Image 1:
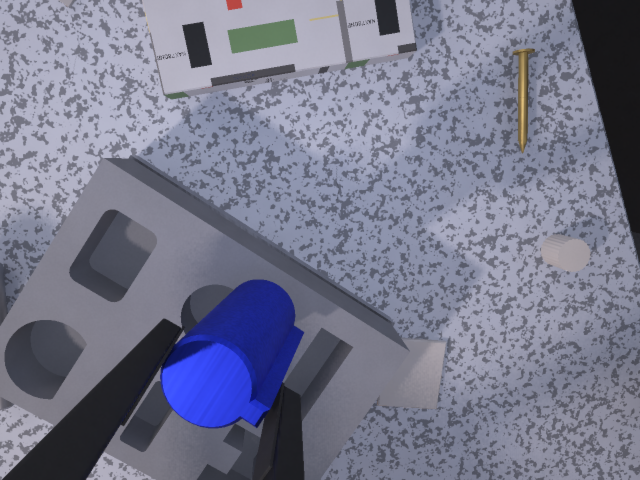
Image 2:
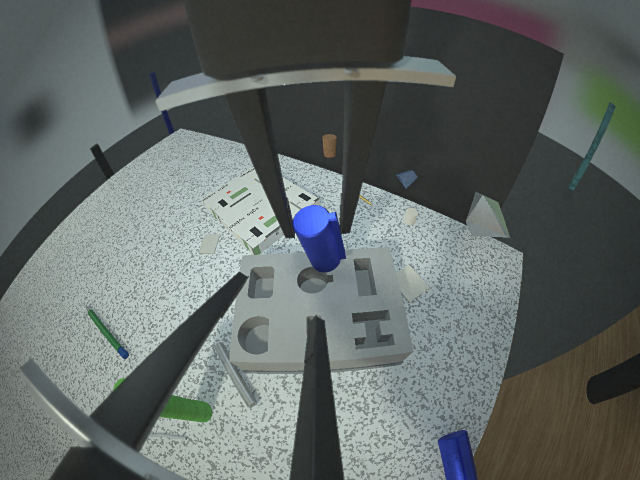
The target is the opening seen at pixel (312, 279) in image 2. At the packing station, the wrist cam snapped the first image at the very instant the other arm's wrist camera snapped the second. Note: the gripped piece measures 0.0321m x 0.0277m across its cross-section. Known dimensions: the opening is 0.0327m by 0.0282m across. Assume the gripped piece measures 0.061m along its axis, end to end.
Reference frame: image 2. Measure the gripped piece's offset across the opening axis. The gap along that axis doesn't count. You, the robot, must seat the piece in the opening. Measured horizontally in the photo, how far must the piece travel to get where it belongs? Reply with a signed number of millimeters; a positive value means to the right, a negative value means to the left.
-13.4 mm
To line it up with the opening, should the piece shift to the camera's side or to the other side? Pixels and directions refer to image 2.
the camera's side
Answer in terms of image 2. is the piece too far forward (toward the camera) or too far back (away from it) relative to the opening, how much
too far back, 14.3 mm
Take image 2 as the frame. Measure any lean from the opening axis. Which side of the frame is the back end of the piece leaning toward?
Left
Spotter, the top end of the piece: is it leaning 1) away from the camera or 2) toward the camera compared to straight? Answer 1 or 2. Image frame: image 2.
2
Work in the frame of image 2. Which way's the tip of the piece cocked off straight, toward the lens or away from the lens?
Away
